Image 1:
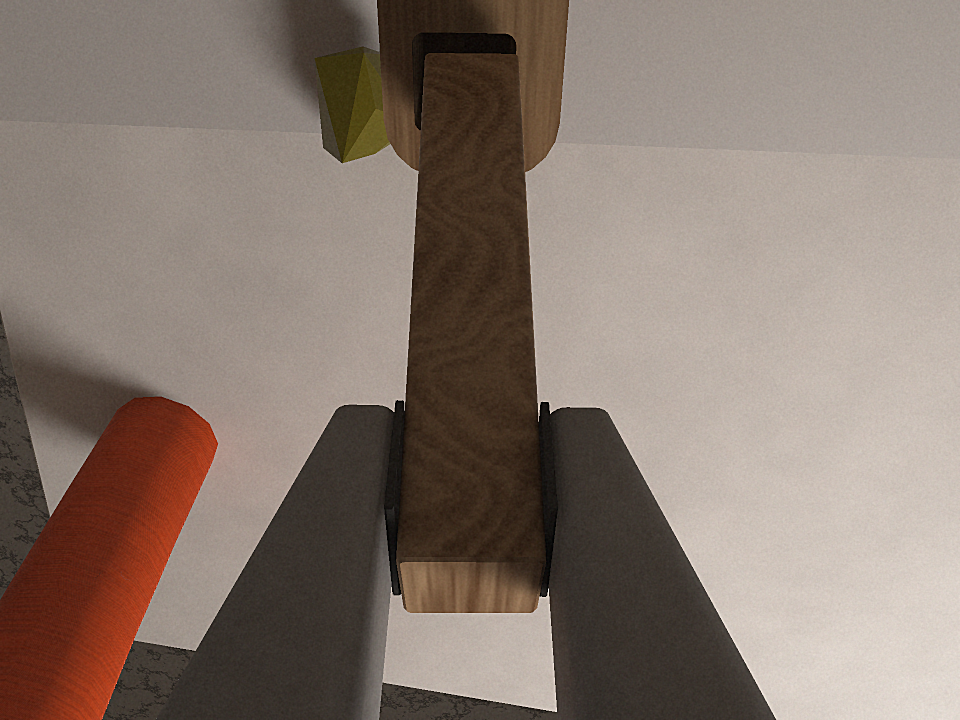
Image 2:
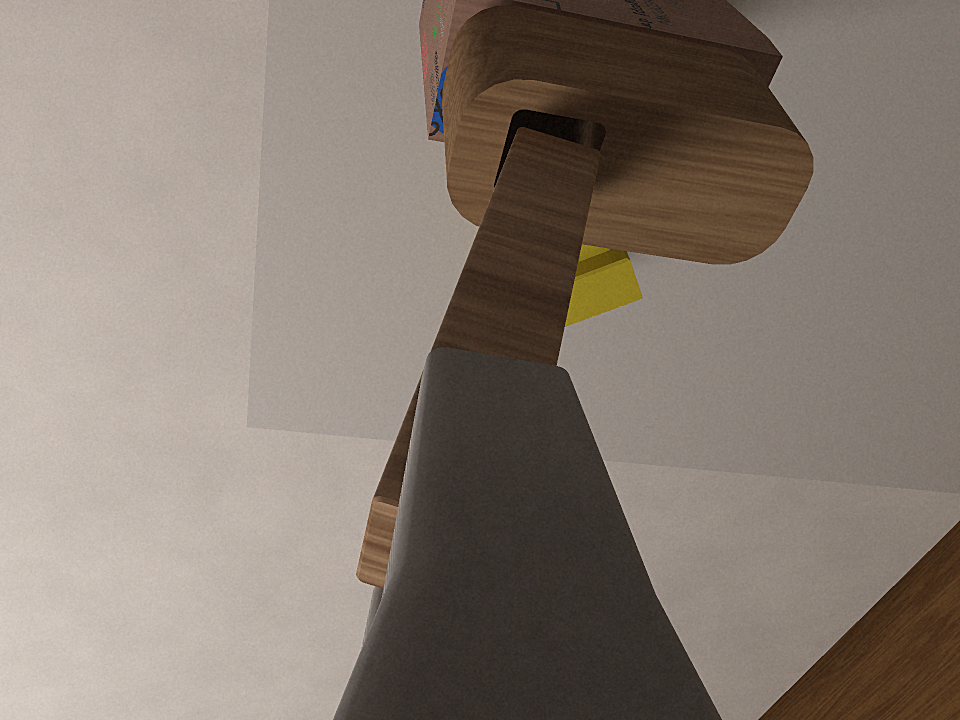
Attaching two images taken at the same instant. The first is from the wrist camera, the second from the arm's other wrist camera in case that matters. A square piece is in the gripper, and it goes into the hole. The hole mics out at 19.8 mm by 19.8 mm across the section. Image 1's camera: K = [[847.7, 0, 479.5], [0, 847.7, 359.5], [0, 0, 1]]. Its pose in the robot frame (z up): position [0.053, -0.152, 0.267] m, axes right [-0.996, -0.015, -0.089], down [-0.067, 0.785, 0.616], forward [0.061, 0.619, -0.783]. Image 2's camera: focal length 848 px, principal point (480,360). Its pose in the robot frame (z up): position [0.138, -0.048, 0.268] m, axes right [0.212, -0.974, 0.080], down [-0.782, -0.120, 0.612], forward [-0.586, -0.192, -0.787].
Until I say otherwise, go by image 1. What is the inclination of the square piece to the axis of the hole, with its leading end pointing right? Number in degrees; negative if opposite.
-1
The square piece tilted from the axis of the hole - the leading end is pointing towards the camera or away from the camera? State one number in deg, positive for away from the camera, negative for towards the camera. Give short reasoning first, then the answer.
Leading end at (471,92)
50 mm back along its center line: (471,289)
If it were straight, that would be at (468,219)
The difference has a component of 75.2 px away from the camera
At about 5.71 px/mm, that's 75.2 / 5.71 = 13.2 mm
Its rear end leans asin(13.2 / 50) = 15° that way, so its leading end points towards the camera
Final answer: -15
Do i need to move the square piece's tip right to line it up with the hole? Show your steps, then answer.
Leading end at (471,92), hole at (464,84)
Gap along the axis ≈ 3.6 mm
Pushed straight in, it lands at (471,85)
Its miss has a component of 7.8 px right
Scale that way ≈ 5.13 px/mm
Offset = 7.8 / 5.13 = 1.5 mm
Final answer: No
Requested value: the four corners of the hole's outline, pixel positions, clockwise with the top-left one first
(411,32), (516,33), (512,133), (414,132)
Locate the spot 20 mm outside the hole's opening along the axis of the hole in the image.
(462,126)
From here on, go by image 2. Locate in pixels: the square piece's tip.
(548,174)
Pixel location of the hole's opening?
(548,159)
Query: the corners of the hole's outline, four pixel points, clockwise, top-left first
(514,107), (609,124), (580,207), (491,192)
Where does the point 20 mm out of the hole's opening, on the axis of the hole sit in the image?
(561,212)
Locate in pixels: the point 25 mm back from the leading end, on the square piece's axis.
(529,238)
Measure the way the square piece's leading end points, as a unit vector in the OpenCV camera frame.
[0.20, -0.63, 0.75]
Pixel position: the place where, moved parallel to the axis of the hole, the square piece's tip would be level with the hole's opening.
(546,165)
